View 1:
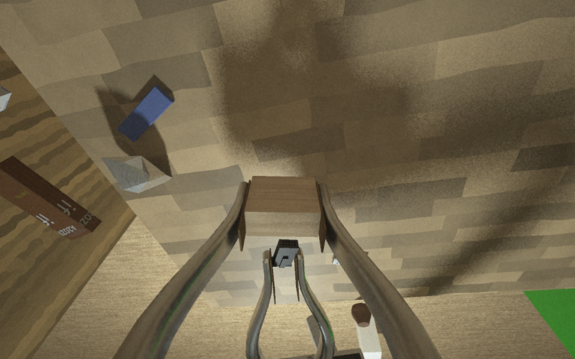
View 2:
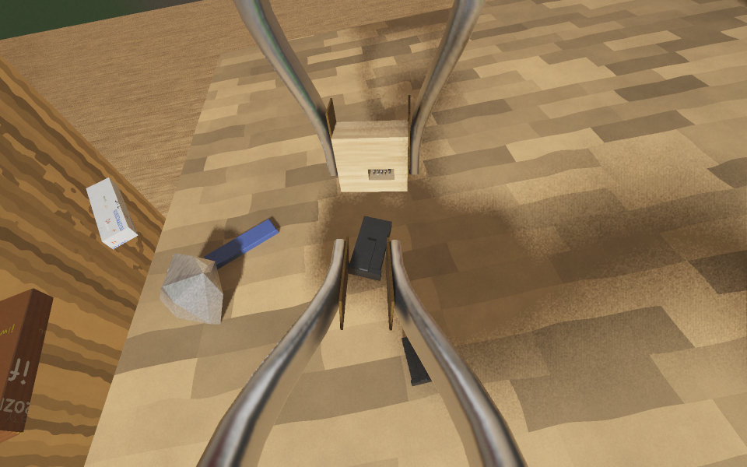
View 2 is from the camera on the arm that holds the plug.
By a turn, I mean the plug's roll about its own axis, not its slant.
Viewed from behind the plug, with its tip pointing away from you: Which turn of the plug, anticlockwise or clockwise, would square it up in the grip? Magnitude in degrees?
Clockwise, 1 deg
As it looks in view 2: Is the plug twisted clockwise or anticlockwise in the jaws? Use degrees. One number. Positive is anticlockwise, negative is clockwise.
1
